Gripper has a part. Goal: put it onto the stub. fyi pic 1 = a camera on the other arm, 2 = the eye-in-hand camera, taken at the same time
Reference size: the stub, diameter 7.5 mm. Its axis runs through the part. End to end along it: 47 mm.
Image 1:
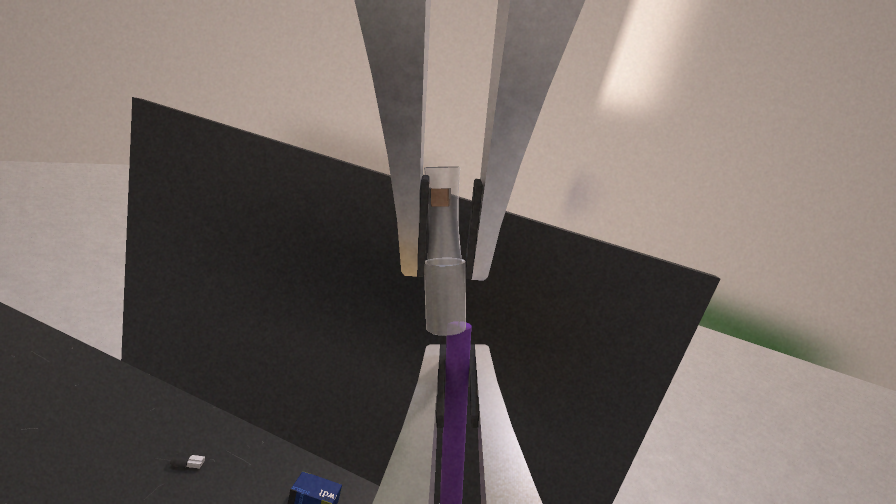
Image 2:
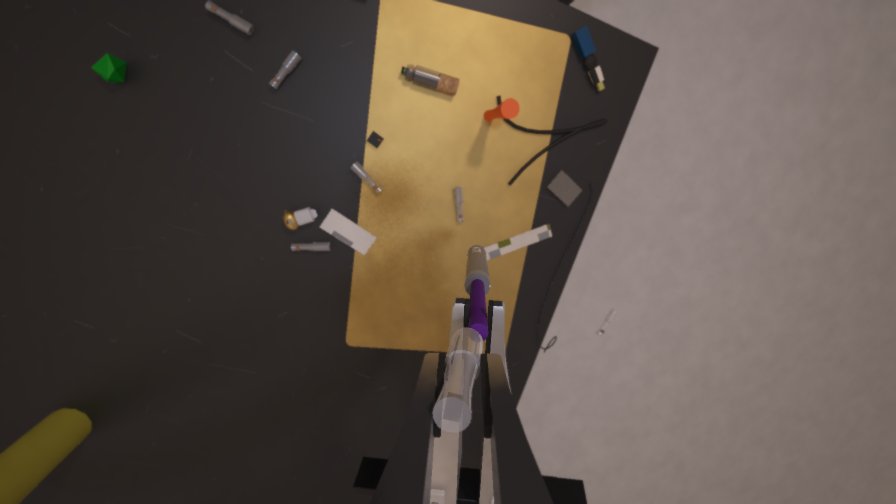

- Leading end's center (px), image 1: (446, 328)
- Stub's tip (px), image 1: (459, 325)
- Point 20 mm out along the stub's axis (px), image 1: (462, 262)
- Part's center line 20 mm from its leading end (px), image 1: (444, 262)
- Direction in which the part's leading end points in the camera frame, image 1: [0.02, 0.98, 0.19]
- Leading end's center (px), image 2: (467, 342)
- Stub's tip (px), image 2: (478, 332)
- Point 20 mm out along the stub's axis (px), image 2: (478, 356)
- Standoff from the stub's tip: 0.5 mm
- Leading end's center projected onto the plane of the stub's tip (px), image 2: (467, 341)
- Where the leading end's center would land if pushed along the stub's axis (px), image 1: (446, 329)

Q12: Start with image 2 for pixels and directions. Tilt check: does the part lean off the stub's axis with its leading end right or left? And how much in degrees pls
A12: Right, 4°

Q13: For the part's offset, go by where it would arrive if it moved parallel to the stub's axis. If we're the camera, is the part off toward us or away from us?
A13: away from us

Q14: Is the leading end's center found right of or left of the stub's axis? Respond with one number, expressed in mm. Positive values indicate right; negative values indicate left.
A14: -4.1

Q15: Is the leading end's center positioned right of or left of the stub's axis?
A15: Left
